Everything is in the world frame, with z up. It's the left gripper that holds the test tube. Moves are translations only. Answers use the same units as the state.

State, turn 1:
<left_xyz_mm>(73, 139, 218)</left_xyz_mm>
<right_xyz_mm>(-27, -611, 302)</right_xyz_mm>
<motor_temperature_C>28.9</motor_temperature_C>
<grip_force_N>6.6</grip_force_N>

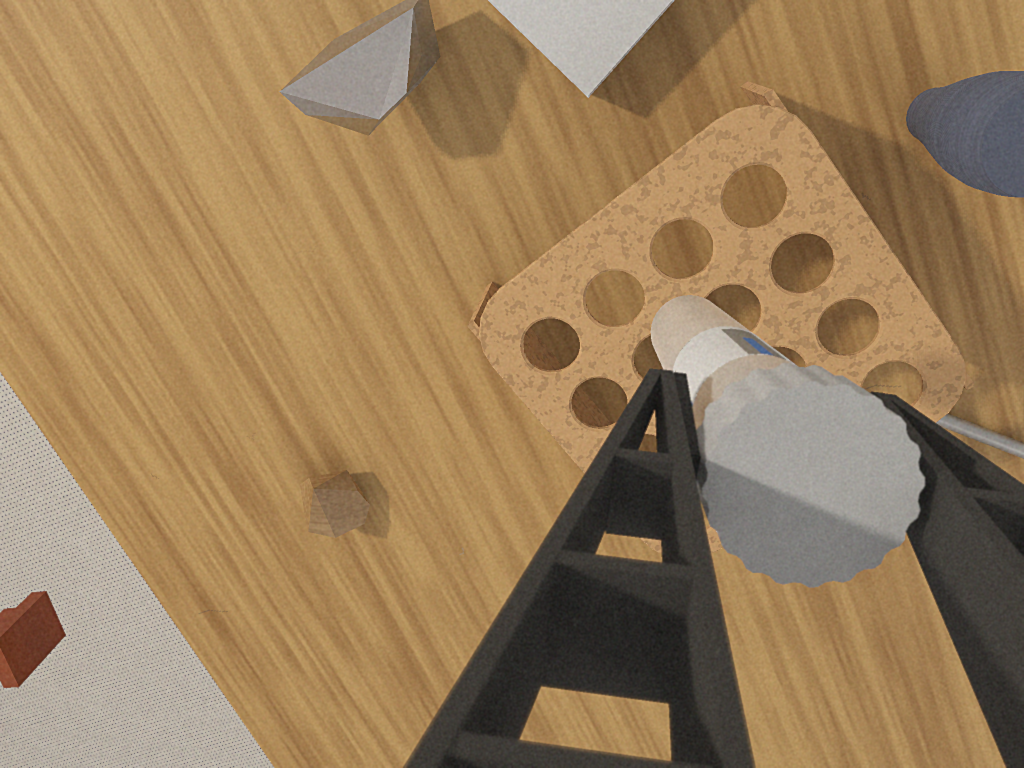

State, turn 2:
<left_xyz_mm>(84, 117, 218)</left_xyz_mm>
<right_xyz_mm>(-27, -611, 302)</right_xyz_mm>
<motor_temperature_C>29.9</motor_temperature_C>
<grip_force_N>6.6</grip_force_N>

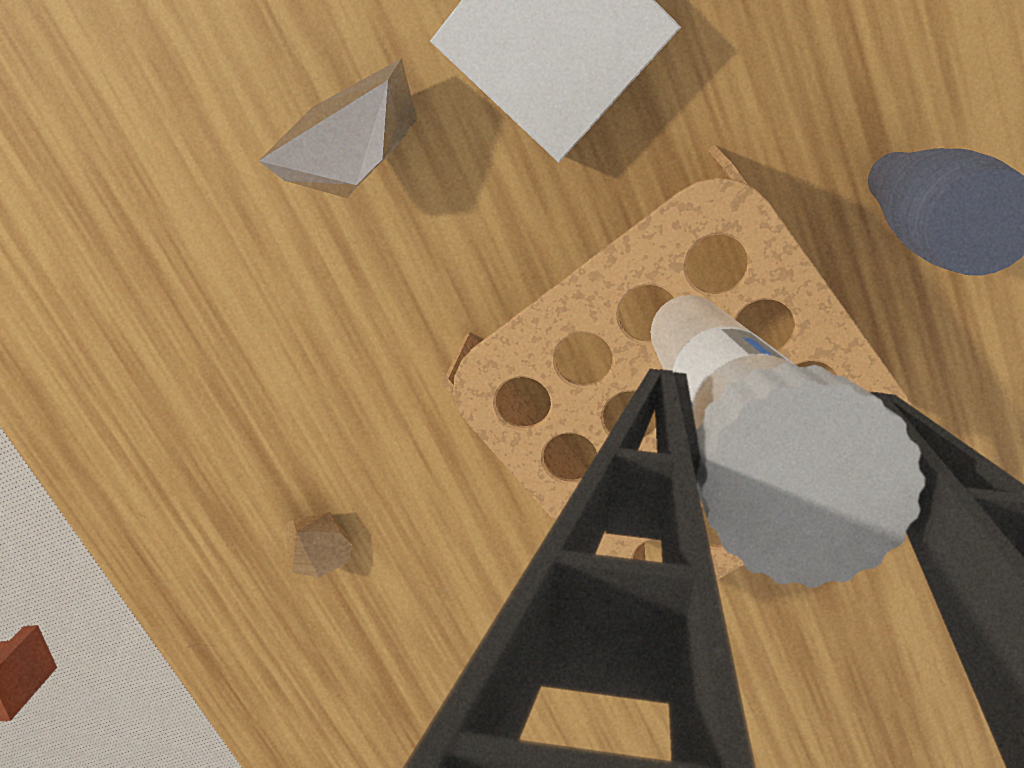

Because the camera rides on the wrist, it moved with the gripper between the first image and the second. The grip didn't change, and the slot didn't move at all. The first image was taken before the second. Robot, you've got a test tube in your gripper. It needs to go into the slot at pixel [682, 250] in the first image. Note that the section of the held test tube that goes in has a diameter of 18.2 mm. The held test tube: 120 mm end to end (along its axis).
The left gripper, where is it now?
(84, 117, 218)
